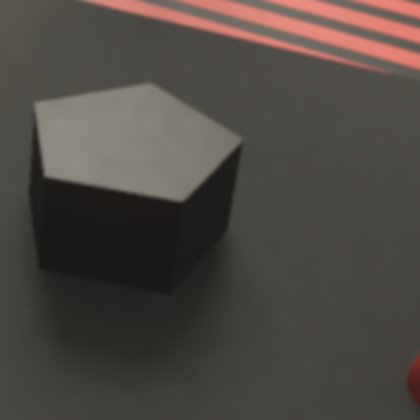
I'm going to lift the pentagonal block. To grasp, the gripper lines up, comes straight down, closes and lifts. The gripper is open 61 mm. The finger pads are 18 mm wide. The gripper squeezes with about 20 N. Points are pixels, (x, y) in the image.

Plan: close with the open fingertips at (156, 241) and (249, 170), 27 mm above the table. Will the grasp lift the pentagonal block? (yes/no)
yes
